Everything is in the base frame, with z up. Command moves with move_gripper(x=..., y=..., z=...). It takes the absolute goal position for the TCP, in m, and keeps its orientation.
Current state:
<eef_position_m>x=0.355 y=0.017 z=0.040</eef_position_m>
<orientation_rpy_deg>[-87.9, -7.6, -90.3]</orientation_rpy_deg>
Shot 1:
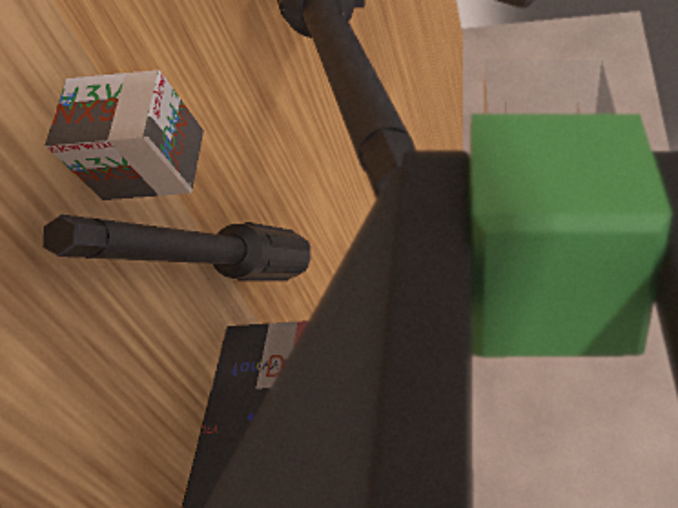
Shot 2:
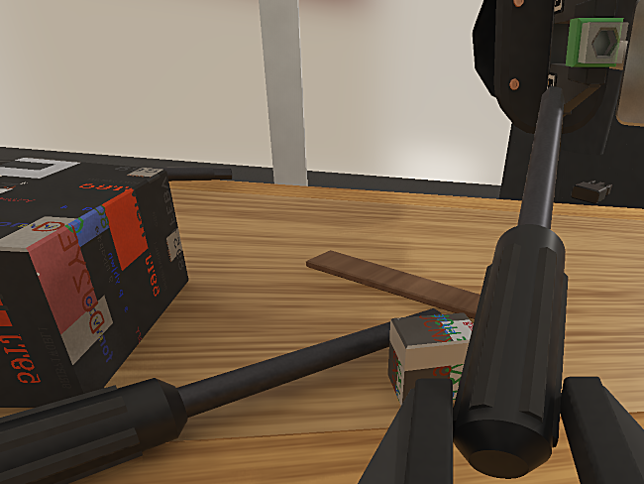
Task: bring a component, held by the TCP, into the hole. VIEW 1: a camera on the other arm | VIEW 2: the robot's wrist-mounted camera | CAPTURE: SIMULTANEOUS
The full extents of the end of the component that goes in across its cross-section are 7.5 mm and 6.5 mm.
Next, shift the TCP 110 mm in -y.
move_gripper(x=0.355, y=-0.093, z=0.040)
